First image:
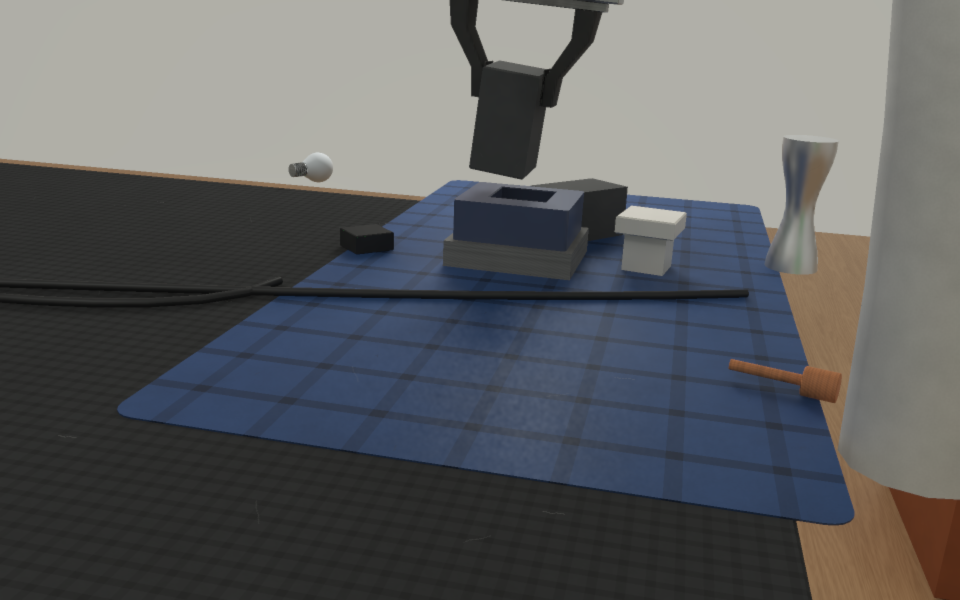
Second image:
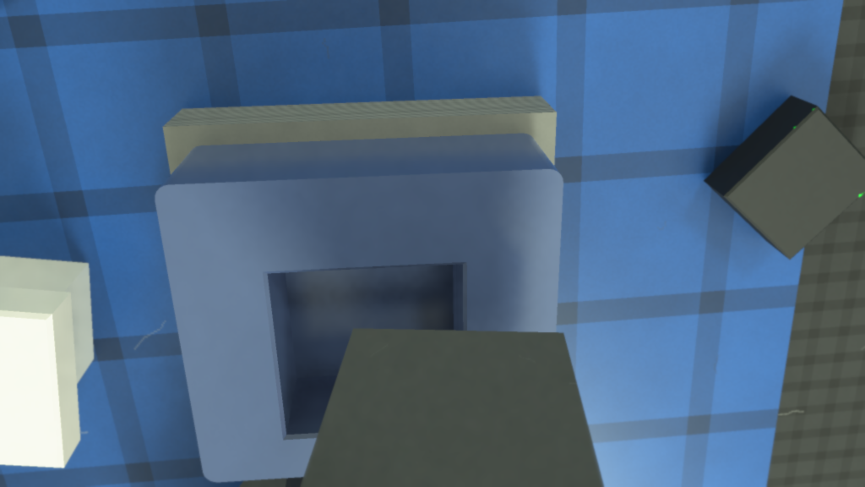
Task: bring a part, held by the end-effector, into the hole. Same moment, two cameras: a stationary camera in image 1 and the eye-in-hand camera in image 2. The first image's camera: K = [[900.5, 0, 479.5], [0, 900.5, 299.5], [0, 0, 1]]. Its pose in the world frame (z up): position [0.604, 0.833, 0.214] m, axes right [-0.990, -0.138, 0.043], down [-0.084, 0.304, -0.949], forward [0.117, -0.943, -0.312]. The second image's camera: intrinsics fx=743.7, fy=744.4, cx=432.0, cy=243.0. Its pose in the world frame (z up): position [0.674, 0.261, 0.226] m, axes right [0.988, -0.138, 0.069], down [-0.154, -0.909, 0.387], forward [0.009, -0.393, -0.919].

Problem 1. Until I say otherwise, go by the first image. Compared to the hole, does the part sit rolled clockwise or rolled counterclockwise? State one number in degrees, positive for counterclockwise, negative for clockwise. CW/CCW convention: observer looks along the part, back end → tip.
-1.2
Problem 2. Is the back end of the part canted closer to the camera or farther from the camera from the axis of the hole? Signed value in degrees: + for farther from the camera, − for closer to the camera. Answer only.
-4.7
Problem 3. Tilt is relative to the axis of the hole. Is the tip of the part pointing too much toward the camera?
No
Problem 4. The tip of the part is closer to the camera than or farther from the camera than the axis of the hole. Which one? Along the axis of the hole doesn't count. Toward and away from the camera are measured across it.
farther
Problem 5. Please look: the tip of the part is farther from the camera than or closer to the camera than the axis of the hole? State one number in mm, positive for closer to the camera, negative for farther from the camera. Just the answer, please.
-9.8
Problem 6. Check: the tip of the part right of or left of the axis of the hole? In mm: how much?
15.9 mm left
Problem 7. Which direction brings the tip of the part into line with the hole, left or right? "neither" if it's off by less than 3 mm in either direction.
right
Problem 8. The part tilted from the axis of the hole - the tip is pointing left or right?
left
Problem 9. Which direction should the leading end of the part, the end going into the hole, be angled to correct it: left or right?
right
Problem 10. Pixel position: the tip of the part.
(503, 168)
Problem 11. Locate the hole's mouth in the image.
(523, 194)
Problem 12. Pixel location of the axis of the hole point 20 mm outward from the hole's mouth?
(524, 167)
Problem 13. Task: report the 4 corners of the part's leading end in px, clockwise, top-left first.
(470, 168), (485, 158), (534, 168), (521, 179)
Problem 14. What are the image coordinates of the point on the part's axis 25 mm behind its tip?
(508, 135)
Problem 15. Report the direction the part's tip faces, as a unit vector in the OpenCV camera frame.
[-0.14, 0.91, 0.39]
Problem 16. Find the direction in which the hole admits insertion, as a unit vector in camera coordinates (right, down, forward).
[-0.04, 0.95, 0.31]
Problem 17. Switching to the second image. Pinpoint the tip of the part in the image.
(456, 417)
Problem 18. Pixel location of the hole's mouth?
(370, 354)
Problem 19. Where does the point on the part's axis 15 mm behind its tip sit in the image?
(455, 462)
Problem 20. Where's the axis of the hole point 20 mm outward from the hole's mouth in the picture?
(370, 407)
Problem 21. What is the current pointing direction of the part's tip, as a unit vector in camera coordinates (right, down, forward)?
[0.05, -0.34, 0.94]
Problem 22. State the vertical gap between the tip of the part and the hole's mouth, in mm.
16.6
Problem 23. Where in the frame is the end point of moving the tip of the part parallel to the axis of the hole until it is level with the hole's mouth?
(449, 374)
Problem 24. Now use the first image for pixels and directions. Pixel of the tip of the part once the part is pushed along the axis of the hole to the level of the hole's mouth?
(501, 190)
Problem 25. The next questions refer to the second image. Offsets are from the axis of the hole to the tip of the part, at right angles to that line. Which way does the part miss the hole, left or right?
right
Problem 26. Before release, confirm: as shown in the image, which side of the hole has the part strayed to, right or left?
Right
